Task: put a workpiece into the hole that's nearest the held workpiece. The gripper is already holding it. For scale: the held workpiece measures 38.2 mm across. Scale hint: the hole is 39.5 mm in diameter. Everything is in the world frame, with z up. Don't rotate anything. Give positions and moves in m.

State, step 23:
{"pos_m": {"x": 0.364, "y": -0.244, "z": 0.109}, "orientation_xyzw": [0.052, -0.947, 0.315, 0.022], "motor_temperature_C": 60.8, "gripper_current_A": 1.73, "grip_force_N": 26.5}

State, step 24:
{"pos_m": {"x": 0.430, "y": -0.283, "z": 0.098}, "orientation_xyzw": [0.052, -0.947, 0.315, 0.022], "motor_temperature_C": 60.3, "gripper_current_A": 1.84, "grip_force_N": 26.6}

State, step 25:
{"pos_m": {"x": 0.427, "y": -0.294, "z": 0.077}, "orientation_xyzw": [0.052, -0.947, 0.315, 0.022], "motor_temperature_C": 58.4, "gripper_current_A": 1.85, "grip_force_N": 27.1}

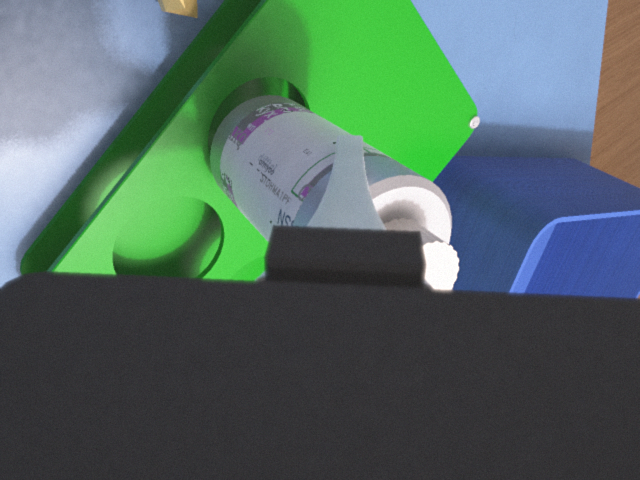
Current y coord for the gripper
-0.294 m
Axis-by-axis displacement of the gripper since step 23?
{"x": 0.063, "y": -0.050, "z": -0.032}
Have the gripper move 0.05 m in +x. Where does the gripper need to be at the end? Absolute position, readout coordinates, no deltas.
{"x": 0.477, "y": -0.294, "z": 0.077}
